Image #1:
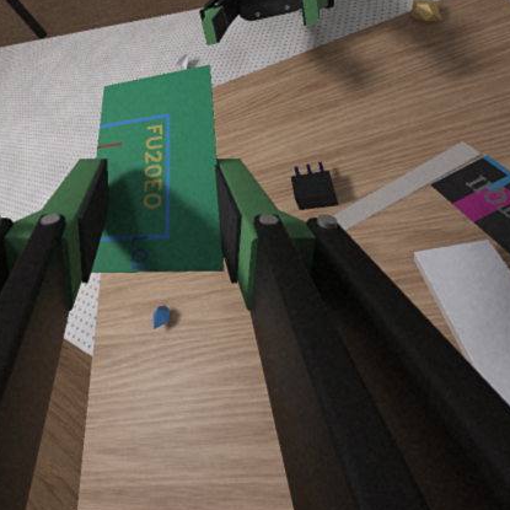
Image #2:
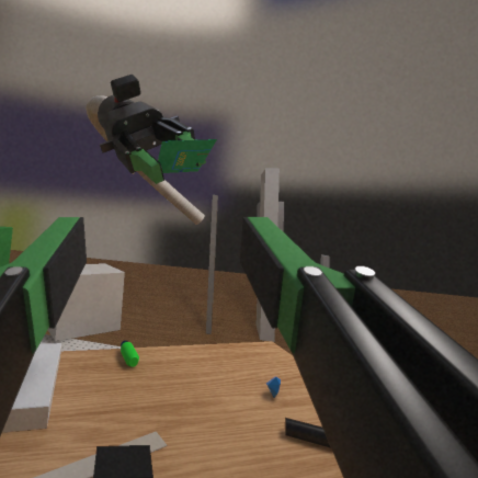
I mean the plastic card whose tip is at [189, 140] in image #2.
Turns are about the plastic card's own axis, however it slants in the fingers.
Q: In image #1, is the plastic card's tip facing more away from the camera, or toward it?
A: Away

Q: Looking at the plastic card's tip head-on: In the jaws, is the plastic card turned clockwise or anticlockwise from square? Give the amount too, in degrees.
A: Clockwise, 20°
